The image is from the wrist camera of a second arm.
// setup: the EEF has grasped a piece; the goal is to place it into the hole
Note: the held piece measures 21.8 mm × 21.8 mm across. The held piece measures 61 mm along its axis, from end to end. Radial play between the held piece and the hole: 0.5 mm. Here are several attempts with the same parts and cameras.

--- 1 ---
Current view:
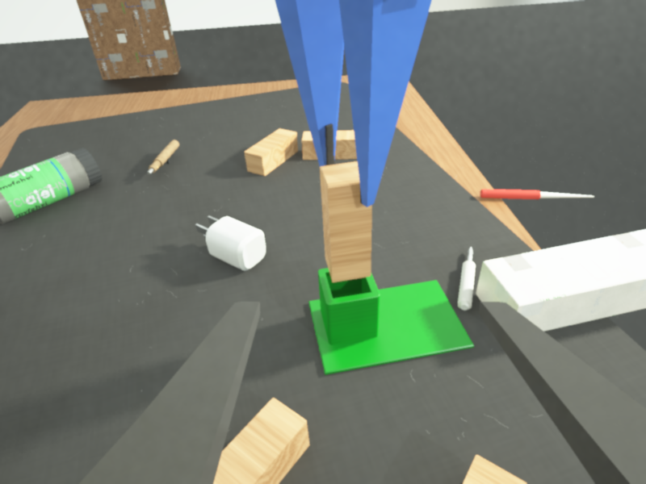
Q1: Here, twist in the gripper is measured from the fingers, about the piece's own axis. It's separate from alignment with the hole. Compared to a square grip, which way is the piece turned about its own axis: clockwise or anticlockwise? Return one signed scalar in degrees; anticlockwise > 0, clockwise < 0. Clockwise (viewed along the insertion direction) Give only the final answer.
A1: -25.0

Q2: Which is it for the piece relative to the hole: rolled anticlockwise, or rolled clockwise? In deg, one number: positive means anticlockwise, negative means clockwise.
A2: -0.1

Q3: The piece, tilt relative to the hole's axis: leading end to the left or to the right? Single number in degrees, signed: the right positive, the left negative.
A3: 0.3
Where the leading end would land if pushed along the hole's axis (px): (347,282)

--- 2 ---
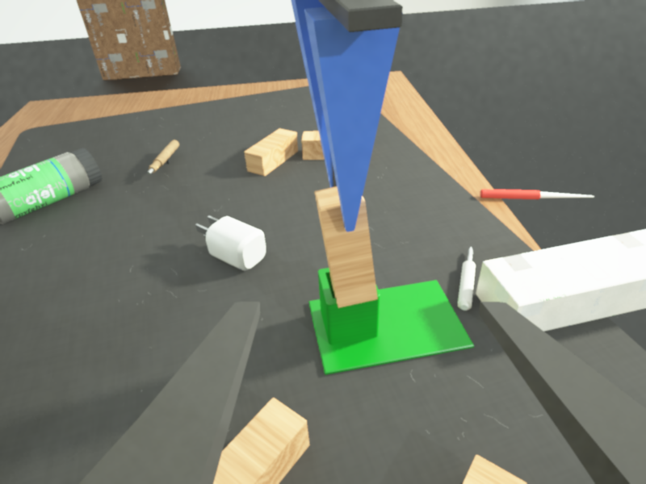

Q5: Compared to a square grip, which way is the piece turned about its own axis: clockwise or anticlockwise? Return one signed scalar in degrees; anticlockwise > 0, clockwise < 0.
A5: -1.6

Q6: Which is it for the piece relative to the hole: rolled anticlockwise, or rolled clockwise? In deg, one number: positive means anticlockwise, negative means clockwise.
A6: -1.9

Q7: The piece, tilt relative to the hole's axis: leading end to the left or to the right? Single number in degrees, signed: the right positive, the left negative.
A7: 6.8
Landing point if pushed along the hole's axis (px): (354,296)

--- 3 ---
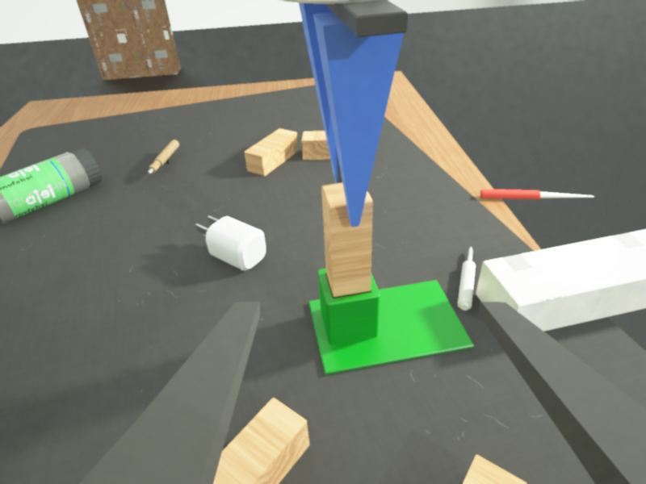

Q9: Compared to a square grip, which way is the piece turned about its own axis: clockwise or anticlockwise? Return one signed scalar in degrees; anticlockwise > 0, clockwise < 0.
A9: 0.0

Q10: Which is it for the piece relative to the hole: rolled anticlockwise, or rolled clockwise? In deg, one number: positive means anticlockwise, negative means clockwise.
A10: 0.0

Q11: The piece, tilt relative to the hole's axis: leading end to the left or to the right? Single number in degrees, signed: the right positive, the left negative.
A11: 0.0
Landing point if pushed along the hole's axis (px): (347,282)

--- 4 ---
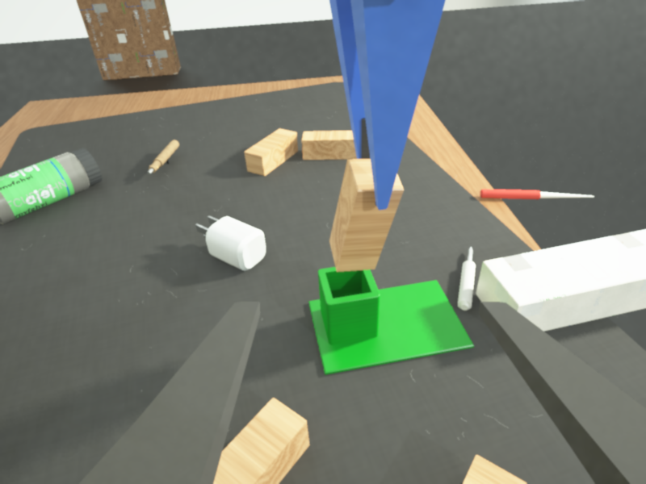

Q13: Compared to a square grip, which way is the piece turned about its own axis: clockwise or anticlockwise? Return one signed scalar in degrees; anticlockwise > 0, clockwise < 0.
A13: 1.0

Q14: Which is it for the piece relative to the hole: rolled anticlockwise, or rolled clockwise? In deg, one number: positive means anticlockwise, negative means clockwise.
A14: 0.0

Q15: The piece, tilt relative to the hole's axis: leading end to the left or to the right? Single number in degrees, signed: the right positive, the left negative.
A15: -10.6
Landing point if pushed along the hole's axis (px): (351,281)

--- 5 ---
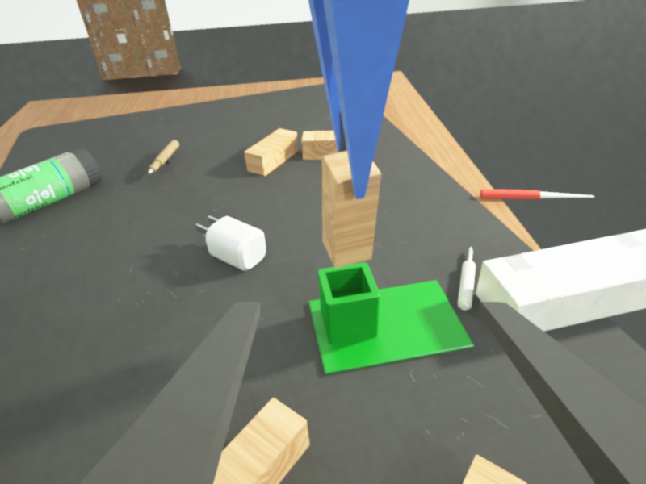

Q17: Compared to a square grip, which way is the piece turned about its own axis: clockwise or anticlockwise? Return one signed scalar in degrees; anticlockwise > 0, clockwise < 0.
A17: 7.7

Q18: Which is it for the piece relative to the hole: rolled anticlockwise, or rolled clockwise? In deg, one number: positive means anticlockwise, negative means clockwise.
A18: 7.6

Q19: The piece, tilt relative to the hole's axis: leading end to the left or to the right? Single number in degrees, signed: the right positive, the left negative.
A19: -2.6
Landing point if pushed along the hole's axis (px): (347,276)

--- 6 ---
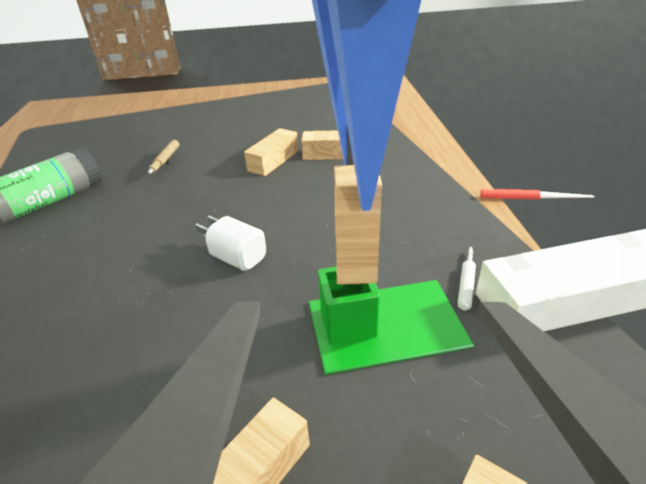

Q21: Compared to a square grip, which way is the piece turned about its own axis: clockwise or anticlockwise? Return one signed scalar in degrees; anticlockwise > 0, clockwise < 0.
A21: -10.2

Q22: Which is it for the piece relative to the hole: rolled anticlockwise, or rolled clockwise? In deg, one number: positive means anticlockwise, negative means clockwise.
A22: -10.2

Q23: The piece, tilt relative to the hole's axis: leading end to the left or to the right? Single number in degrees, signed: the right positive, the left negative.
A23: -0.6
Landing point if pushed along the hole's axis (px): (356,286)

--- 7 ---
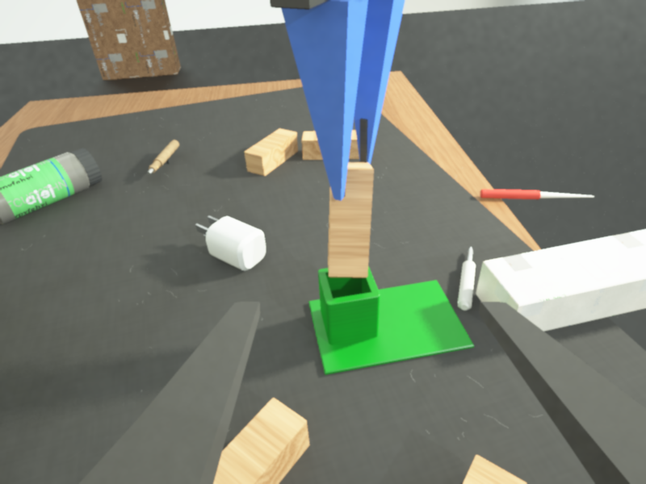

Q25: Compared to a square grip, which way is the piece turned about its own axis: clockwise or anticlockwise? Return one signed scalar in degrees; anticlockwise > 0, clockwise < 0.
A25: 28.8

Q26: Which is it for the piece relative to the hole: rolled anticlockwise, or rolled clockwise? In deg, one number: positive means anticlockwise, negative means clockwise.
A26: -9.5

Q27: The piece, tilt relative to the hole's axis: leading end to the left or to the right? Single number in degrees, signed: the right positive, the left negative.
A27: -3.3
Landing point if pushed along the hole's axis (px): (347,279)

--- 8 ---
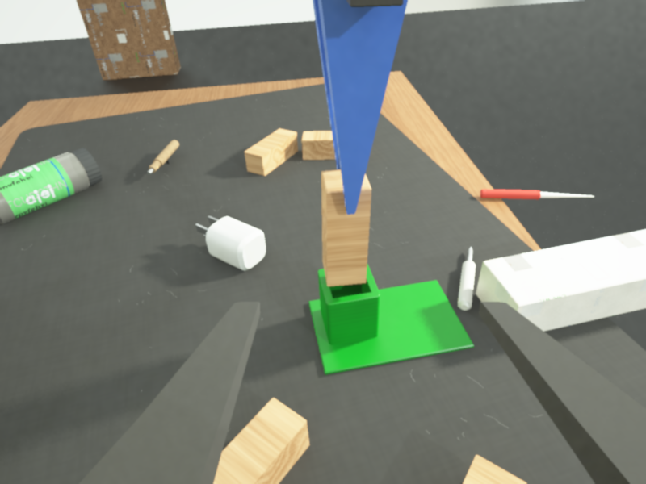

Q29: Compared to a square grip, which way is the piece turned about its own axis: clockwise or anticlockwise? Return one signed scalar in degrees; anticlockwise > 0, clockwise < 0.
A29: 1.6

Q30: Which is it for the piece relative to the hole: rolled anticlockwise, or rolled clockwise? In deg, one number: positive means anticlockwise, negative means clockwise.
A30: -3.6

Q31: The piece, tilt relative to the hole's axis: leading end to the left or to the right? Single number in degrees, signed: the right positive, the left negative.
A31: -2.0
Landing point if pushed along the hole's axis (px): (343,282)
